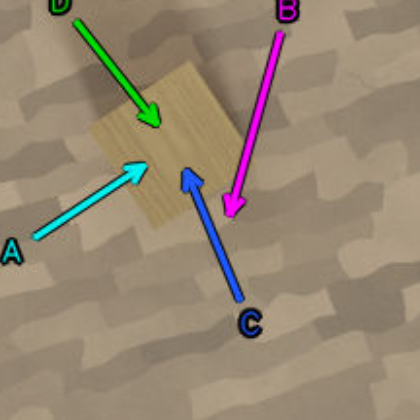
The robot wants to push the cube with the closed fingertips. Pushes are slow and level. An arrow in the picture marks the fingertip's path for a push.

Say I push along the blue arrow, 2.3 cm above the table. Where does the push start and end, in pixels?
From (239, 299) to (186, 172)

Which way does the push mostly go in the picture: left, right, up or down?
up

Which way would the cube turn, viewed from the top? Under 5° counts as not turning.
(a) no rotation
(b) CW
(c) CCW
a
